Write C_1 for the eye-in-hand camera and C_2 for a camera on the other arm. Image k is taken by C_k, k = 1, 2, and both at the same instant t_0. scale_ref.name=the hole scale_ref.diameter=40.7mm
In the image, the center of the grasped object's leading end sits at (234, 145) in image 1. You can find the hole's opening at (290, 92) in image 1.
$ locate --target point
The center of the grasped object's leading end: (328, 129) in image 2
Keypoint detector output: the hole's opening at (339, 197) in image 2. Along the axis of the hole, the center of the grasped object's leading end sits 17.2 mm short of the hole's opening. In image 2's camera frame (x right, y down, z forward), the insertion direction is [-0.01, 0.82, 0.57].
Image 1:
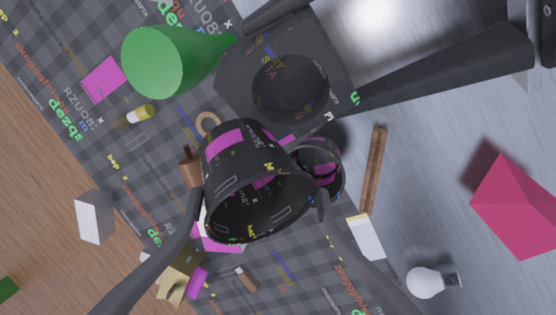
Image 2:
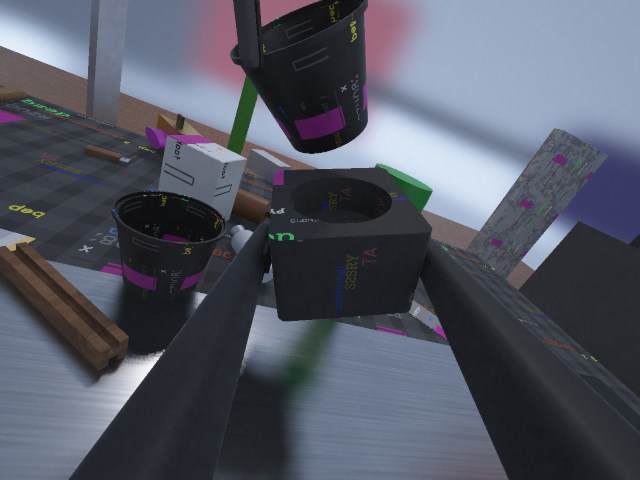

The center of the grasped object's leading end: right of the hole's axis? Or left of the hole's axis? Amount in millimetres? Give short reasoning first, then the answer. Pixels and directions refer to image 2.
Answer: Leading end at (328, 129), hole at (339, 197)
Gap along the axis ≈ 17.2 mm
Pushed straight in, it lands at (327, 165)
Its miss has a component of 13.3 px left
Scale that way ≈ 2.23 px/mm
Offset = 13.3 / 2.23 = 6.0 mm
So: Left, 6.0 mm
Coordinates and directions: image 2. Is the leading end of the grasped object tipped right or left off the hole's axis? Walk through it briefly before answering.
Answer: Leading end at (328, 129)
30 mm back along its center line: (306, 60)
If it were straight, that would be at (330, 52)
The difference has a component of 22.9 px left
At about 2.51 px/mm, that's 22.9 / 2.51 = 9.1 mm
Its rear end leans asin(9.1 / 30) = 18° that way, so its leading end points right
So: Right
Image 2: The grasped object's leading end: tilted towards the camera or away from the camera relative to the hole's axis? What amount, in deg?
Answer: Away, 15°
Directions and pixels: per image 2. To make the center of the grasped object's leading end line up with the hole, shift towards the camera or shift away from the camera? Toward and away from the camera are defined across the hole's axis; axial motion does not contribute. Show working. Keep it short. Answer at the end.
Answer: Image 2: leading end at (328, 129), hole at (339, 197)
Image 1: leading end at (234, 145), hole at (290, 92)
Let g be the gap along the axis, d the offset away from image 2's camera, and s the offset to the right in image 2
s ≈ -5.9 mm
In image 2 it looks 30.9 mm out along the axis: 0.9 g + 0.44 d + 0.01 s = 30.9
In image 1 it looks -32.0 mm across the axis (right is positive): -0.95 d - 0.3 s = -32.0
Solving: g = 17.0 mm, d = 35.5 mm
So: Towards
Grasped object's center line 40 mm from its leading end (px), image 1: (262, 208)
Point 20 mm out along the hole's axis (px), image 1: (293, 113)
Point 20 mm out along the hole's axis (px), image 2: (342, 146)
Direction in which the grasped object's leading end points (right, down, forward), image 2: [0.31, 0.63, 0.71]
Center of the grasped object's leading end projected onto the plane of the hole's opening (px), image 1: (237, 126)
